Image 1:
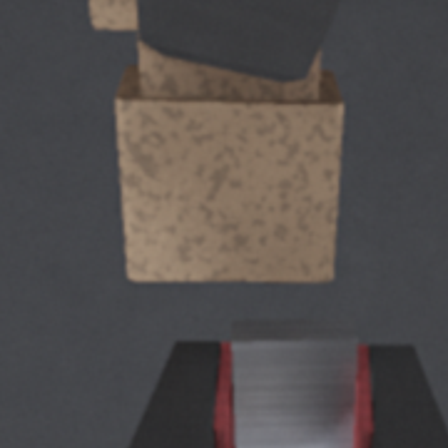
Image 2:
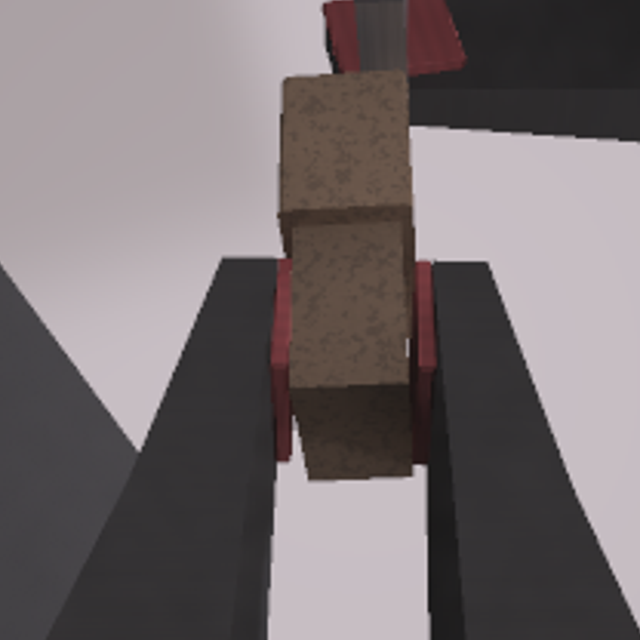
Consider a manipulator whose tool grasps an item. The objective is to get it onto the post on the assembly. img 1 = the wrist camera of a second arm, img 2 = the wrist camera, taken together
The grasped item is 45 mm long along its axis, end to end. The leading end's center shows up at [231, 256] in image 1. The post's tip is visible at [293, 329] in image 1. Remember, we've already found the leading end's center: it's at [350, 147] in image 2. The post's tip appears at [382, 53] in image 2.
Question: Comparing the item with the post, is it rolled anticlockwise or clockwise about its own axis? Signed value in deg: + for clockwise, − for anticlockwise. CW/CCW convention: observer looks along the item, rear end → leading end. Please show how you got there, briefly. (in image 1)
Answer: Across its leading end, its midline runs from [132, 255] to [328, 257]
Matched to the post, that would run from [132, 255] to [328, 257]
So it's rolled about 0°
=> 0
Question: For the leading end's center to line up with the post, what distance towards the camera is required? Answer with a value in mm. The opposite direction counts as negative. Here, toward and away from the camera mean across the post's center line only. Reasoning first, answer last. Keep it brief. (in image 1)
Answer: Image 1: leading end at [231, 256], post at [293, 329]
Image 2: leading end at [350, 147], post at [382, 53]
Let g be the gap along the axis, d the offset away from image 1's camera, and s the offset to the right in image 1
s ≈ -8.2 mm
In image 1 it looks 9.7 mm out along the axis: 0.89 g + 0.46 d + 0.02 s = 9.7
In image 2 it looks -4.2 mm across the axis (right is positive): -1.0 d - 0.03 s = -4.2
Solving: g = 8.8 mm, d = 4.4 mm
=> 4.4
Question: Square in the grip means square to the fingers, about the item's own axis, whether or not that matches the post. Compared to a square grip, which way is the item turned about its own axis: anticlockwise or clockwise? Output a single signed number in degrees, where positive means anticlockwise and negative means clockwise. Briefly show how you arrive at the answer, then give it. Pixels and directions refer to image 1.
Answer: Across its leading end, its midline runs from [132, 255] to [328, 257]
Square in the fingers, that would run from [133, 252] to [328, 261]
So it's rolled about 5° anticlockwise
=> 5
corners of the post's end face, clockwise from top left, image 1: [231, 320], [352, 317], [357, 338], [231, 342]
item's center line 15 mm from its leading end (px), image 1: [230, 145]
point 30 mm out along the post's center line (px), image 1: [293, 101]
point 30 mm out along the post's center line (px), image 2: [382, 232]
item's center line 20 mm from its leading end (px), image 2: [352, 263]
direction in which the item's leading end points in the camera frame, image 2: [-0.02, -0.83, 0.56]
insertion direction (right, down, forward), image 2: [0.01, -0.84, 0.54]
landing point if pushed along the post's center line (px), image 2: [351, 99]
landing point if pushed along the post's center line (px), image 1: [233, 315]
